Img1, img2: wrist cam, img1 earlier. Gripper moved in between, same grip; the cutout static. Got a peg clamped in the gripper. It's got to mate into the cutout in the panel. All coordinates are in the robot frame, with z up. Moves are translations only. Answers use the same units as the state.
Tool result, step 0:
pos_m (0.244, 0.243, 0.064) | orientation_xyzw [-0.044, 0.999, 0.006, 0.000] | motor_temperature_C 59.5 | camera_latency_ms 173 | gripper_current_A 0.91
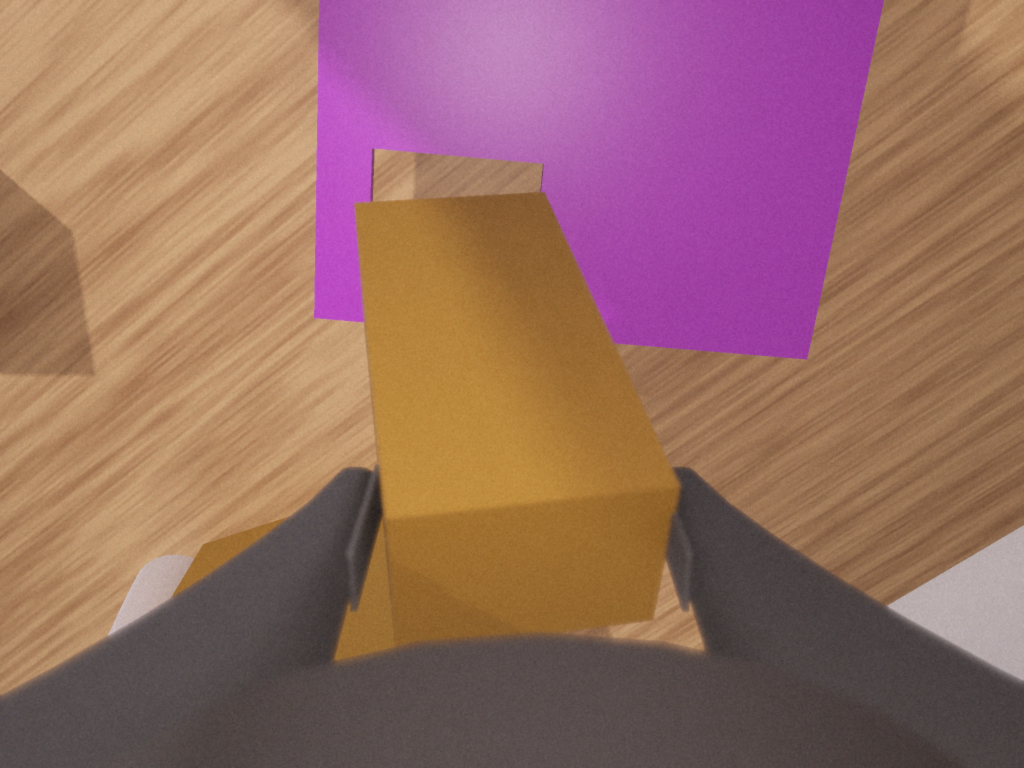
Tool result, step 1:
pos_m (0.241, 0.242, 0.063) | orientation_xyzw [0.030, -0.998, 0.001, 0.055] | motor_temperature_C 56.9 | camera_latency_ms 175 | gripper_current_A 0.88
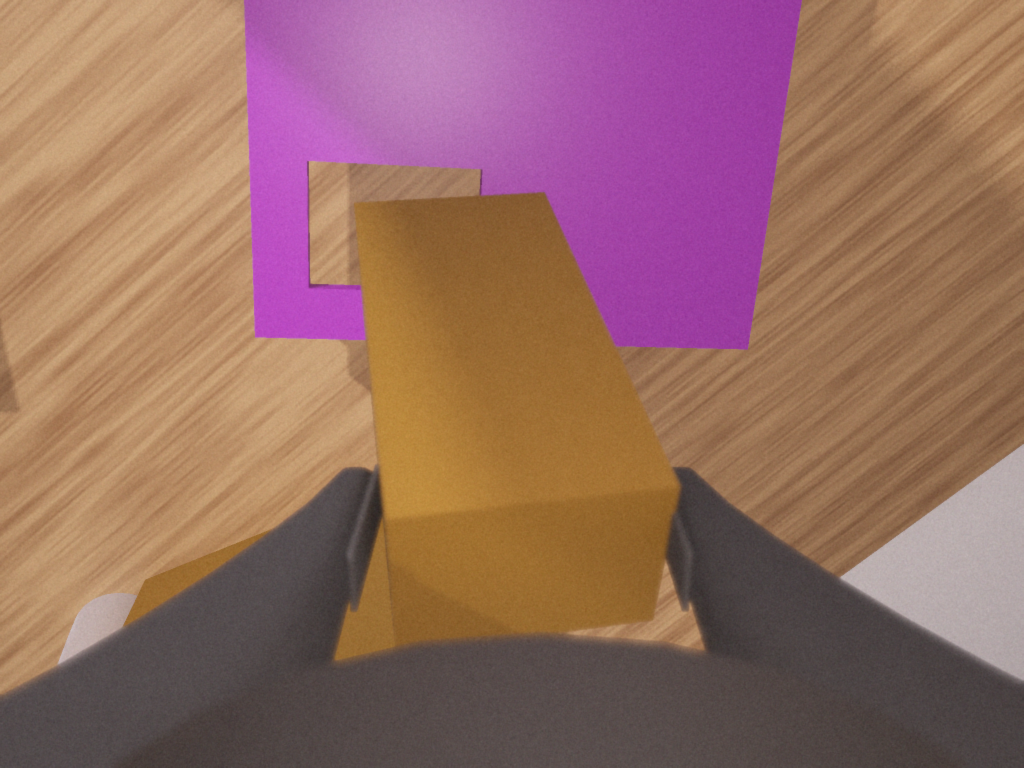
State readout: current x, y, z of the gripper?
(0.241, 0.242, 0.063)
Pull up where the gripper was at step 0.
(0.244, 0.243, 0.064)
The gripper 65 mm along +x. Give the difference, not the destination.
(0.065, 0.000, 0.000)
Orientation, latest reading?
[0.030, -0.998, 0.001, 0.055]
